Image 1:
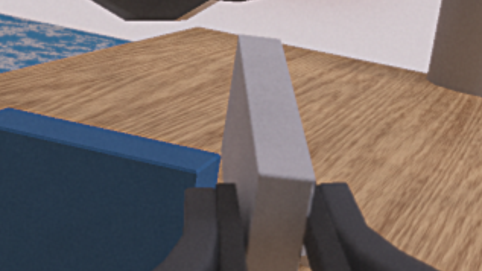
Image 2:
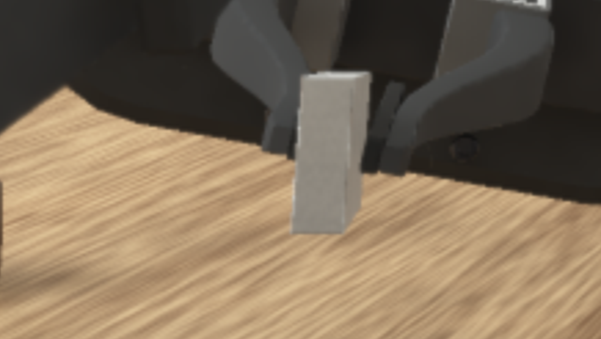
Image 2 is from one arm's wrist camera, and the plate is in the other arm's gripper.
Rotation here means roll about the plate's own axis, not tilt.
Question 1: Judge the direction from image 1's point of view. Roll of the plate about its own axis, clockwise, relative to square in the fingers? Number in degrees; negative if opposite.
10
